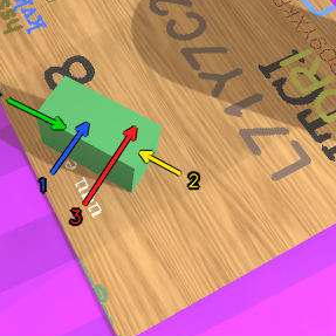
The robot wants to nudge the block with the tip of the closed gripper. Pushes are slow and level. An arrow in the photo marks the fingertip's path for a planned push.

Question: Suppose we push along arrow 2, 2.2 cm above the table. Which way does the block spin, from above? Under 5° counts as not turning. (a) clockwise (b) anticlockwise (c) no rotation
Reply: c

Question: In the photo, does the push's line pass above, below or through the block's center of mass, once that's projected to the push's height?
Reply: Through it

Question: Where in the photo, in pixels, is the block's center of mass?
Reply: (98, 135)

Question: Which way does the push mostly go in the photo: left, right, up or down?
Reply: left
